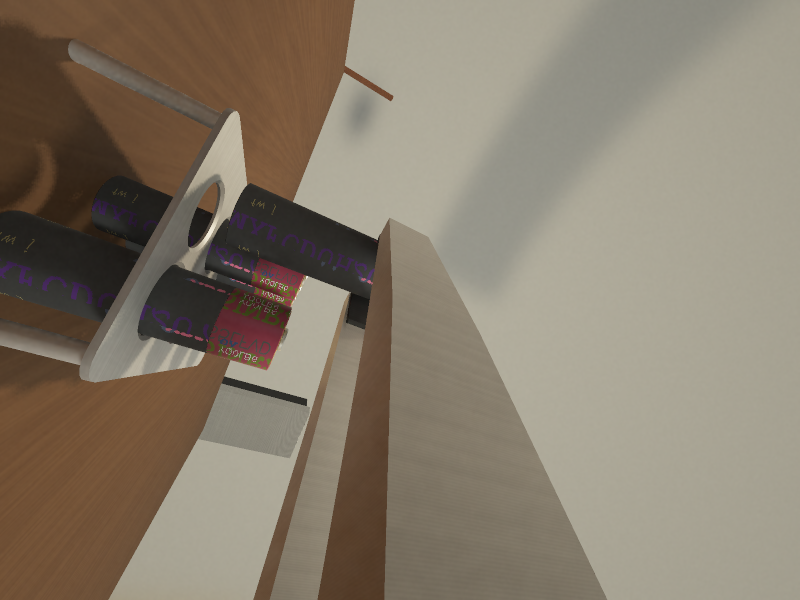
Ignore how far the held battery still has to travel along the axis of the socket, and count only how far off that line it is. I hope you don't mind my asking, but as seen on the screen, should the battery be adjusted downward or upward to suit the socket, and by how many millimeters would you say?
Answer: Downward, 4.5 mm
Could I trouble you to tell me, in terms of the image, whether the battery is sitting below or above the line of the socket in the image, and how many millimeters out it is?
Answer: Above, 4.5 mm
